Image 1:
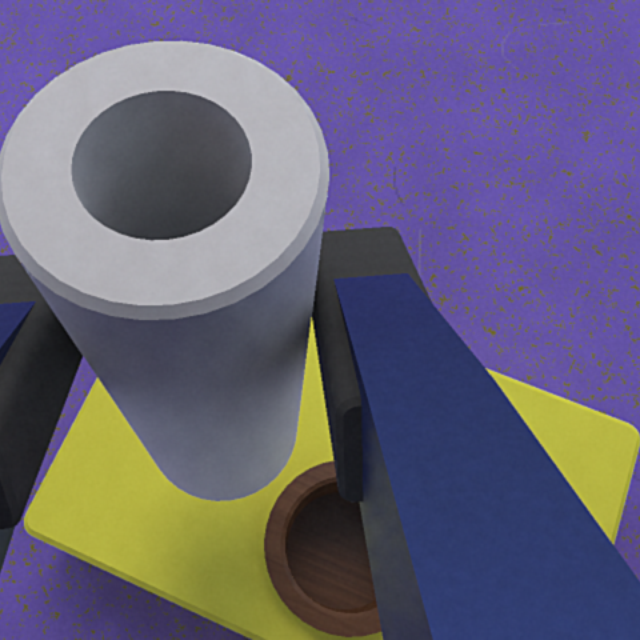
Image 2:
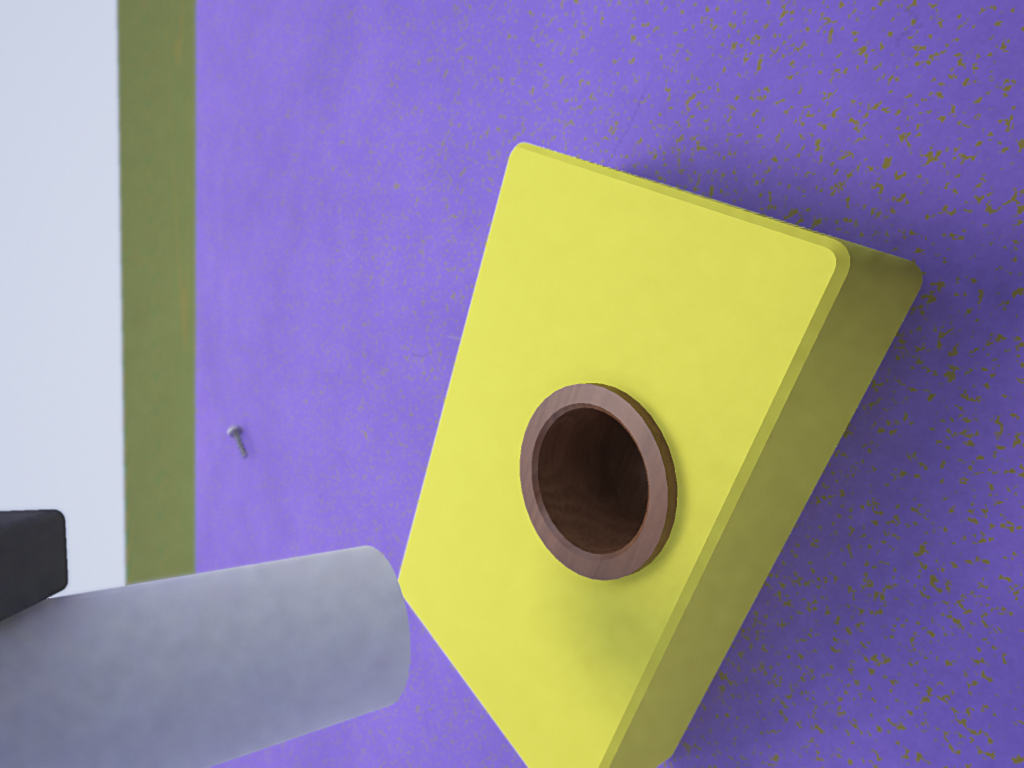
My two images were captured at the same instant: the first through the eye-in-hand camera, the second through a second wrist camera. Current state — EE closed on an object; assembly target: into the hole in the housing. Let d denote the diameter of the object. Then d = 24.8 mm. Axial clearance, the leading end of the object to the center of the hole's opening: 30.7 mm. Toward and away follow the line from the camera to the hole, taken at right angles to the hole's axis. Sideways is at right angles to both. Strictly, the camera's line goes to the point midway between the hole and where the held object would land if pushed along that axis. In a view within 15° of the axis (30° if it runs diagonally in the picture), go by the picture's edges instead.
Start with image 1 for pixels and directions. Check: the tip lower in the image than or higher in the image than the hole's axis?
Higher

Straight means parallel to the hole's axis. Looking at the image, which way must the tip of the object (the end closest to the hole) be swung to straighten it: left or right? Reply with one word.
right

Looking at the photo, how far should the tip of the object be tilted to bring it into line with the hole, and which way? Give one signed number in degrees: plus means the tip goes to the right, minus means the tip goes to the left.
2°

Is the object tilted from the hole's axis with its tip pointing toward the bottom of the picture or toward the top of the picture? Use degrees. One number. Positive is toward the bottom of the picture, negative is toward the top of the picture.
+4

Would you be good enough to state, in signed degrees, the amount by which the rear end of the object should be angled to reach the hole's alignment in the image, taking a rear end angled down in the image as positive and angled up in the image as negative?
+4°
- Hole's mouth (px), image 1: (348, 544)
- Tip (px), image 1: (222, 425)
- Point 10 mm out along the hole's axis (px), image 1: (352, 542)
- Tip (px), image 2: (373, 623)
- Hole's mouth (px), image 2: (584, 481)
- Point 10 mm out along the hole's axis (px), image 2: (542, 489)
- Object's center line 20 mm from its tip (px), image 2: (243, 656)
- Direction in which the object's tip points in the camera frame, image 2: [0.79, 0.00, 0.61]
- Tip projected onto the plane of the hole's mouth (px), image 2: (514, 577)
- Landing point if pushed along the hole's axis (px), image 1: (237, 455)
